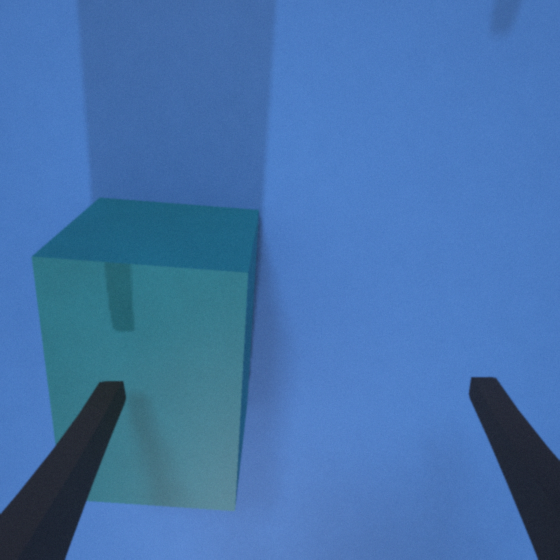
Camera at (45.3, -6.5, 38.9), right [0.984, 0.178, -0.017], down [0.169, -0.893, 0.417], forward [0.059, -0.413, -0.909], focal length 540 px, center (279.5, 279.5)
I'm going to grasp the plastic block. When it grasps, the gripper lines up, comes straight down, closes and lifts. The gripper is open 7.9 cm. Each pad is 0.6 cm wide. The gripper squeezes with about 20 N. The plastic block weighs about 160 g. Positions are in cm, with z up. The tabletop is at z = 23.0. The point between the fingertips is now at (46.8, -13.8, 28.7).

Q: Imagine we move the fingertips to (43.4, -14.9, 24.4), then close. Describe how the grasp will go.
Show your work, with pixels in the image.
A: Open fingertips: (52, 316) and (308, 312)
Their height above the table: 1.4 cm
Way in: clear.
The fingers overlap it by 3.4 cm from their tips.
Width at the pads: 4.9 cm
Once gripped, the pads press on it about 5° from head-on.
Weight: about 160 g
Center of mass: (164, 348), 0.6 cm horizontally from the middle of where it's gripped
The pads can hold that.
Answer: It's held firmly, and lifts cleanly.
